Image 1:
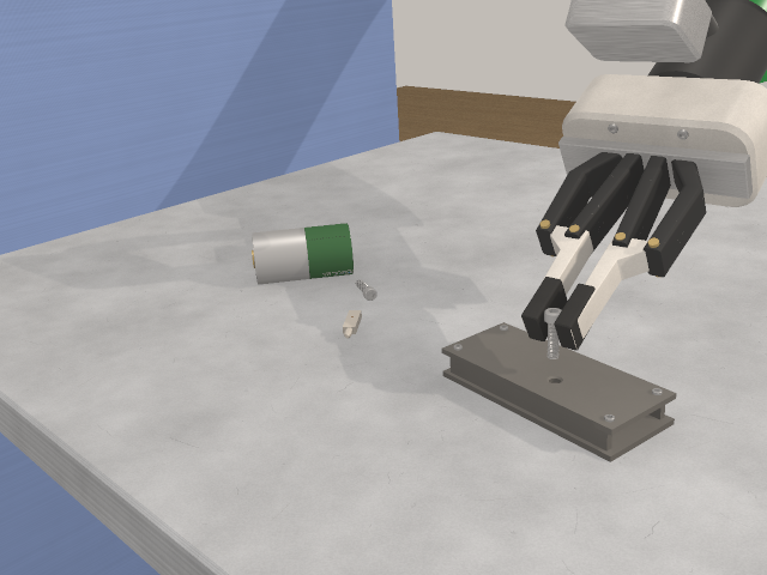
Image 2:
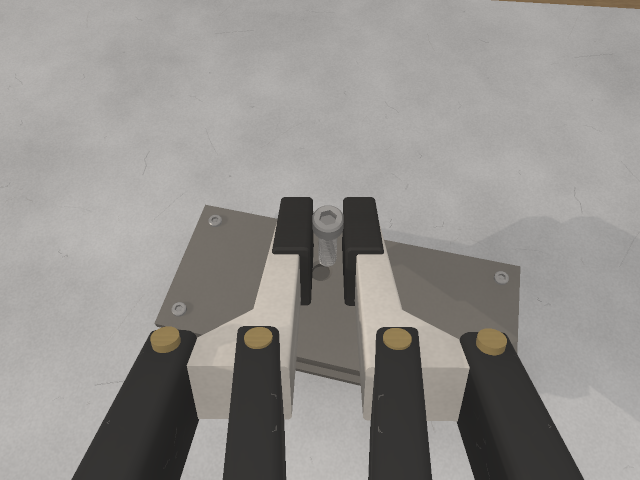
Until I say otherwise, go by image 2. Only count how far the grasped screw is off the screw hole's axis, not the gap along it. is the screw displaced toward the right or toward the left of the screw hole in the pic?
toward the right
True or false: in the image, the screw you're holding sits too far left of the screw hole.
False
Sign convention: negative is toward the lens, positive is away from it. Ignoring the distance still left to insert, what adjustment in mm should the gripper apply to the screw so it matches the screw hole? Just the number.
1.5
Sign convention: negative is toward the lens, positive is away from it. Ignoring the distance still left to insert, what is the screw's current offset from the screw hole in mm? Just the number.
-1.5
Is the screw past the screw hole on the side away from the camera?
No
